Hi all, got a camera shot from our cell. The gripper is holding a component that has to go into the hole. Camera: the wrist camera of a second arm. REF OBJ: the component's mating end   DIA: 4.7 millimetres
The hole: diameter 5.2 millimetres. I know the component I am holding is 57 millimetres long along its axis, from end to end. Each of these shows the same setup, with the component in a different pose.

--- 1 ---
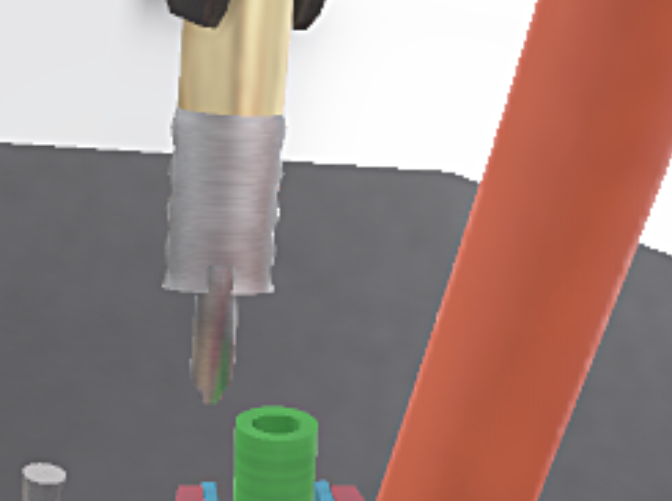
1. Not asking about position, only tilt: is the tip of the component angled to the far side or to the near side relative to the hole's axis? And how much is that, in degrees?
near side, 3 degrees
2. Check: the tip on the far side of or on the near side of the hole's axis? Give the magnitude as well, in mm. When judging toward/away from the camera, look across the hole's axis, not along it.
far side, 3.6 mm
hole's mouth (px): [276, 423]
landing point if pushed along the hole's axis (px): [209, 407]

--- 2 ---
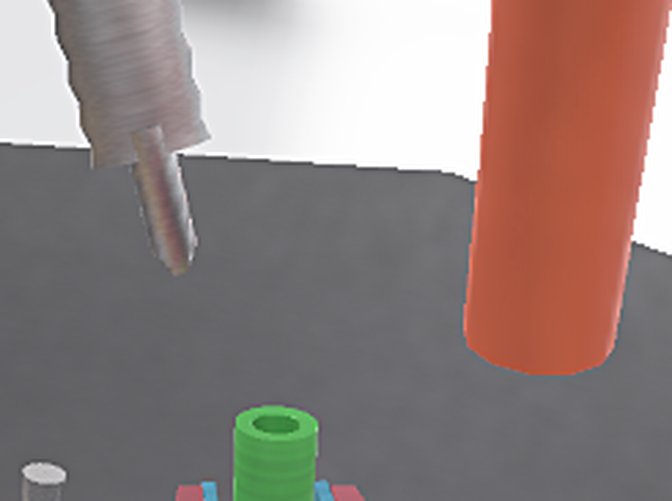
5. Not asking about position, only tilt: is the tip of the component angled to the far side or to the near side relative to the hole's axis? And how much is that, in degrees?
far side, 8 degrees
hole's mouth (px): [276, 423]
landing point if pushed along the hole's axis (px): [178, 421]

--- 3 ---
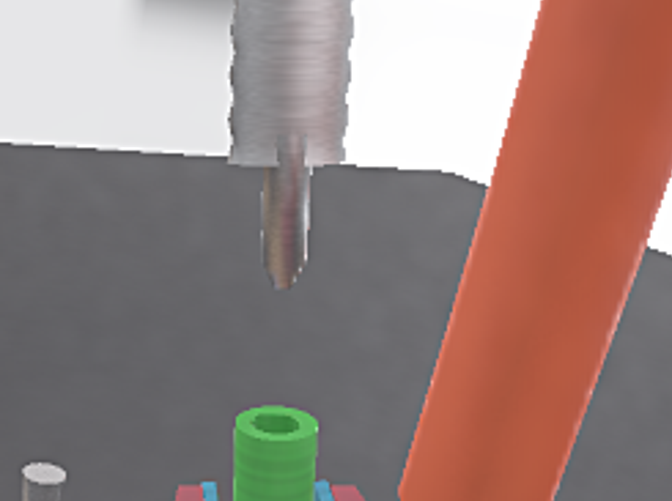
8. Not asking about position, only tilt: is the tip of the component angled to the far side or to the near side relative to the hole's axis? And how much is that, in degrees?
0 degrees
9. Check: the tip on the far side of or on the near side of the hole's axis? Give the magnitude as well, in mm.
0.0 mm
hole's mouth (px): [276, 423]
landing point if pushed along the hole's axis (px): [276, 423]

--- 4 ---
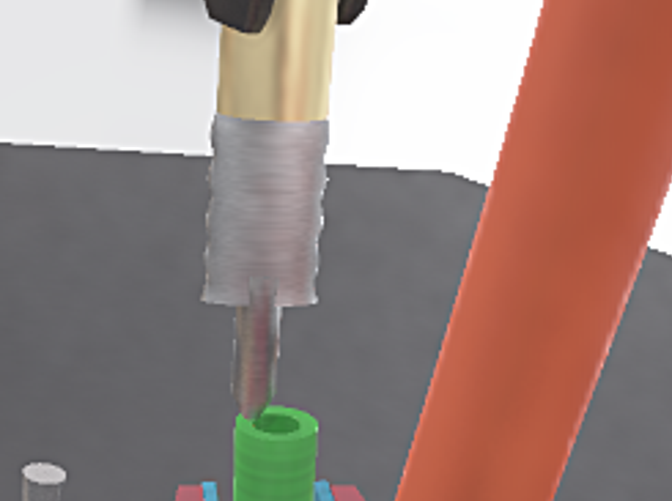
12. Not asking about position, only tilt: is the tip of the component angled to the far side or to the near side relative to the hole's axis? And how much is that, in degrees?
near side, 2 degrees
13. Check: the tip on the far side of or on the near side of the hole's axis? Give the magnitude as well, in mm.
near side, 1.2 mm
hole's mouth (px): [276, 423]
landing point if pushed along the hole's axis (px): [250, 426]

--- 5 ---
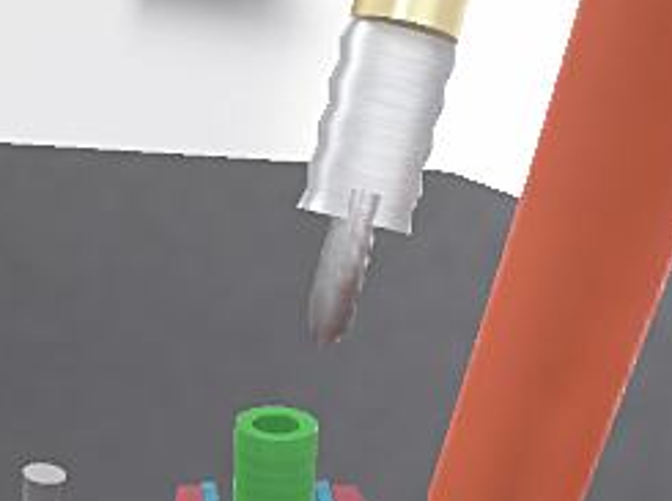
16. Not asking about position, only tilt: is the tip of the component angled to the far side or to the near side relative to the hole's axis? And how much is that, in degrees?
near side, 15 degrees
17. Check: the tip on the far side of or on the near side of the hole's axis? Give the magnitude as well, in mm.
near side, 3.3 mm
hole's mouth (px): [276, 423]
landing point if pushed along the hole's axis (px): [317, 438]

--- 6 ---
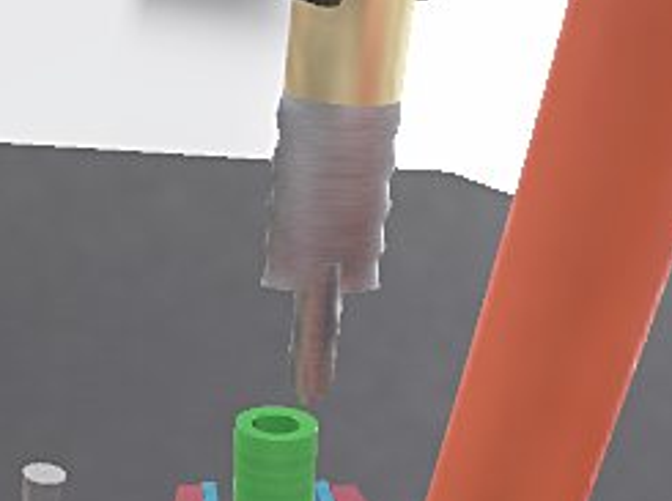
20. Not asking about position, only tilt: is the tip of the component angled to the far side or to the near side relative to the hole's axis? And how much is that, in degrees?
far side, 3 degrees
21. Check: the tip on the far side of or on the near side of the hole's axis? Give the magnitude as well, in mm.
near side, 2.6 mm
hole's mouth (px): [276, 423]
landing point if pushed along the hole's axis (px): [305, 435]

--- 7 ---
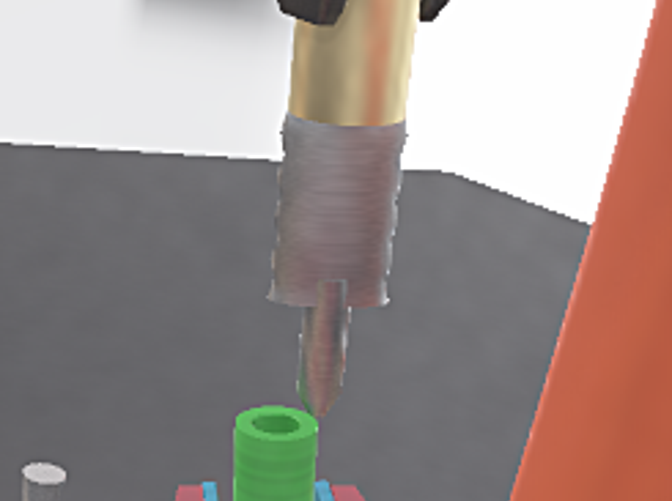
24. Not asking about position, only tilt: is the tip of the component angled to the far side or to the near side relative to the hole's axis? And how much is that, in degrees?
far side, 4 degrees
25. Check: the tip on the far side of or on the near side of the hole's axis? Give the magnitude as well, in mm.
near side, 1.8 mm
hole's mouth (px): [276, 423]
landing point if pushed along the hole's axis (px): [315, 432]

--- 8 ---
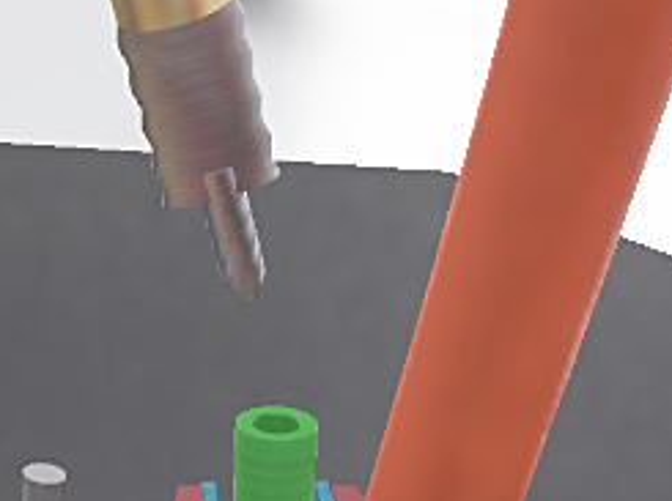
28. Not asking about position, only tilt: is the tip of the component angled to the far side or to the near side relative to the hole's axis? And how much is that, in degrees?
far side, 15 degrees
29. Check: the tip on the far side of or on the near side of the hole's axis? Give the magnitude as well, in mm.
far side, 3.1 mm
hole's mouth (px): [276, 423]
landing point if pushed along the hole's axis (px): [245, 410]
